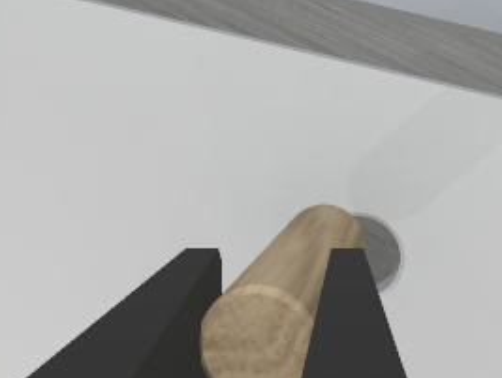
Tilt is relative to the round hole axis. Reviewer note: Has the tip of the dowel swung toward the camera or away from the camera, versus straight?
The tip has swung 2° away from the camera.
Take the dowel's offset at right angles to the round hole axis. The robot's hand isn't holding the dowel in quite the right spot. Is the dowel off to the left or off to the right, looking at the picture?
It's off to the left.
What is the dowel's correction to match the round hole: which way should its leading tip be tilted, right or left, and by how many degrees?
Left, 3 degrees
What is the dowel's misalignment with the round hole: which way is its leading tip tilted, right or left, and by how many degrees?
Right, 3 degrees
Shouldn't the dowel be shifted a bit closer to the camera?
No
